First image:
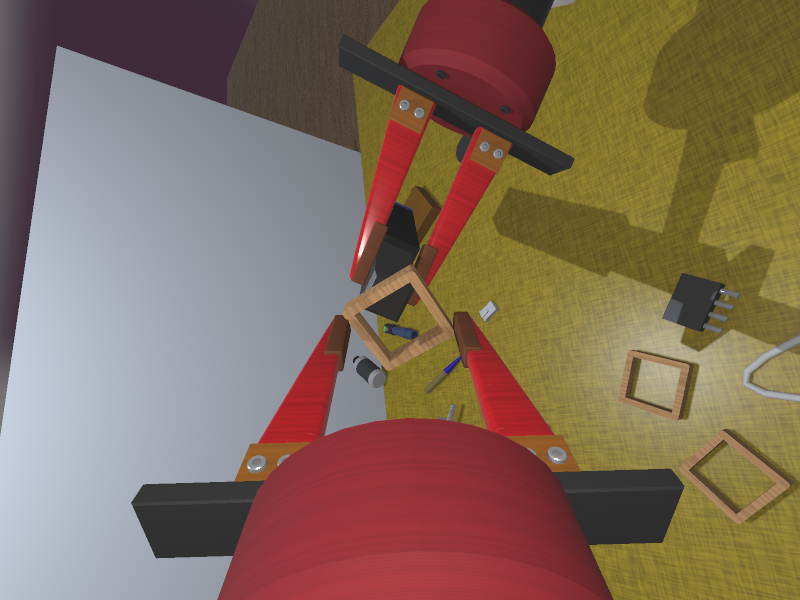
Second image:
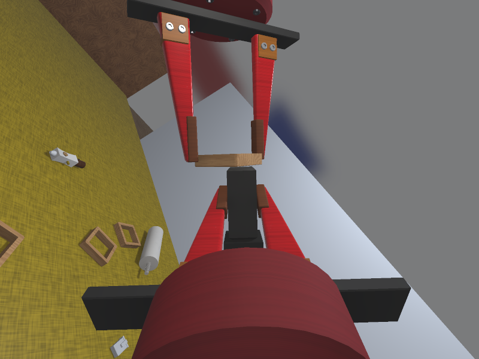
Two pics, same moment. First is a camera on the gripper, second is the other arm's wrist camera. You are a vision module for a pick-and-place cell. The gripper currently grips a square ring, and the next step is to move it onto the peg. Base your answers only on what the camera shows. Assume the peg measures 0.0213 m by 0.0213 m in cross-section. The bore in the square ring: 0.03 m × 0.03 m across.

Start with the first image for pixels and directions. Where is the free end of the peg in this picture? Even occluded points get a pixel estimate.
[386, 298]
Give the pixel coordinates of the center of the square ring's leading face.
[399, 315]
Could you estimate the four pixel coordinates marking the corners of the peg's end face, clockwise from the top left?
[376, 276], [410, 290], [395, 319], [362, 306]
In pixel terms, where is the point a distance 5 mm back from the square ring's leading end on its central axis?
[399, 320]
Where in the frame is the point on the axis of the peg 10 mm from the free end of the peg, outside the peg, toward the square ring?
[385, 307]
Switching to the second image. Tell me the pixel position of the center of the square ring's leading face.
[229, 165]
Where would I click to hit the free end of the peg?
[241, 167]
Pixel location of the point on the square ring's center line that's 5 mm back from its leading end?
[229, 159]
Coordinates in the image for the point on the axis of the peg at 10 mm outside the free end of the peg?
[240, 154]
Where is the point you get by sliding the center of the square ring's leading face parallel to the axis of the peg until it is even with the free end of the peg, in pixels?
[229, 167]
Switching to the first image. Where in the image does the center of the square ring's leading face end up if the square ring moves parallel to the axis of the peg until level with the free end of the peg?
[399, 313]
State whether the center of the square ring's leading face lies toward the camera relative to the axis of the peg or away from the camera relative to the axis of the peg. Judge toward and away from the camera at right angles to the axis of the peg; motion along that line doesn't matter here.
away
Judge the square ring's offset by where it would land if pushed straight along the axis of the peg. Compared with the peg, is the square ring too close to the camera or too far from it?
Too far
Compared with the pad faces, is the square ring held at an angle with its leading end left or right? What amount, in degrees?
0°
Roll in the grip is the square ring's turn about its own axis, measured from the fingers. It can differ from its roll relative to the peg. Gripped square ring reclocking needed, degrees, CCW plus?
-31°
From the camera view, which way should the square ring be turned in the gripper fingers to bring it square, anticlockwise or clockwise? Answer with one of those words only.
clockwise
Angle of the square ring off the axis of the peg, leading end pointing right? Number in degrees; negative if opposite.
0
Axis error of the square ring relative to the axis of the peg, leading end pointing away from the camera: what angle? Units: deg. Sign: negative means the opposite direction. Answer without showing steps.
0
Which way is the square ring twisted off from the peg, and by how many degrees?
Clockwise, 33°
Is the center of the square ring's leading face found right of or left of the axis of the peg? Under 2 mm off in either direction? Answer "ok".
right
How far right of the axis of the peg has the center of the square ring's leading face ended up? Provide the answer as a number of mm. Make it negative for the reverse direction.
6.2
